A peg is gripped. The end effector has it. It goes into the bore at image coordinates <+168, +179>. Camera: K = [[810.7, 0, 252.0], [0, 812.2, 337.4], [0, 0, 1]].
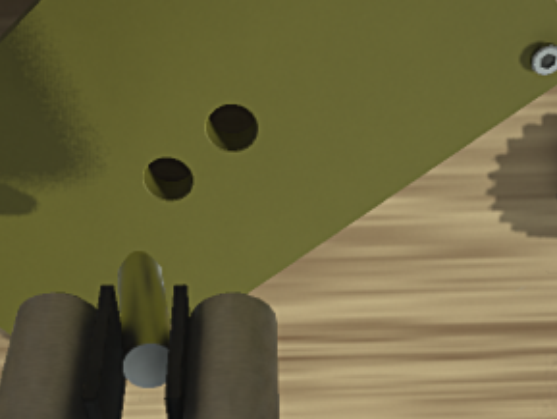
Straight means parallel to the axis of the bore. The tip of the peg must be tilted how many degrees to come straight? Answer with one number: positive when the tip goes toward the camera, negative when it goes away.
+13°
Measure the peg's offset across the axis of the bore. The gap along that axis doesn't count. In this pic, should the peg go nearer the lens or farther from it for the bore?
Nearer
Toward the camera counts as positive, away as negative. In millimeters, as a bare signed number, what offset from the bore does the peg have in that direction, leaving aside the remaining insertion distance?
-7
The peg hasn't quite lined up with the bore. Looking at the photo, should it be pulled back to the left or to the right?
It should be pulled back to the right.
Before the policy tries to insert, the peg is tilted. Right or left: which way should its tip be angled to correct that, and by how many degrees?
Right, 7 degrees
